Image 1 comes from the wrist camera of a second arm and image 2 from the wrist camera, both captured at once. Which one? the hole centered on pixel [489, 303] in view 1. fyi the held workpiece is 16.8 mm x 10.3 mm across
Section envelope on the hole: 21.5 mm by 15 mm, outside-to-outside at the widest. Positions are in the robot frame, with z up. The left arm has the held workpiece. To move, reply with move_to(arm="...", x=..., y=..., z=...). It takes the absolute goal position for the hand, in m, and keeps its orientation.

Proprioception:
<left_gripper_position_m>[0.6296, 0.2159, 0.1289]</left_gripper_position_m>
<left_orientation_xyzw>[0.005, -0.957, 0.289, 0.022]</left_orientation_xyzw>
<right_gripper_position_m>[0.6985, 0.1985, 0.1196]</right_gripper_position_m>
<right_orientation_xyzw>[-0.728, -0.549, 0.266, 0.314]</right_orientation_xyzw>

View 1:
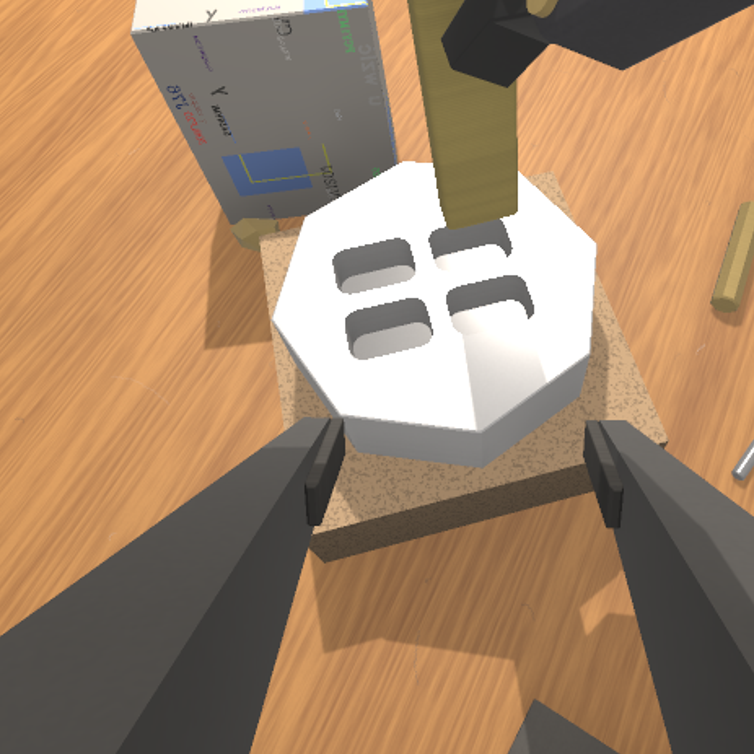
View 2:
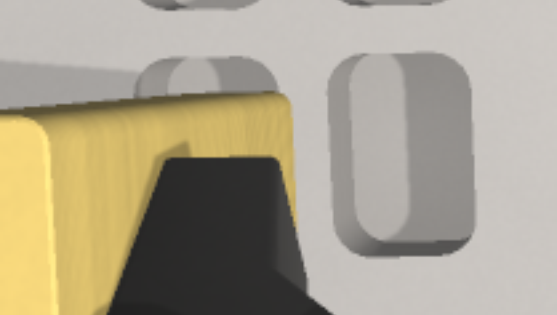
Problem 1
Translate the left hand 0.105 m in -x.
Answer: move_to(arm="left", x=0.5246, y=0.2159, z=0.1289)
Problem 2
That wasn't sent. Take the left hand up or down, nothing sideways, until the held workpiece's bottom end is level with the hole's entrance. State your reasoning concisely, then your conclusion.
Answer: Now at [0.6296, 0.2159, 0.1289]
Move by [0.0000, 0.0000, -0.0272]
x: 0.6296 + 0.0000 = 0.6296
y: 0.2159 + 0.0000 = 0.2159
z: 0.1289 - 0.0272 = 0.1017
So: move_to(arm="left", x=0.6296, y=0.2159, z=0.1017)
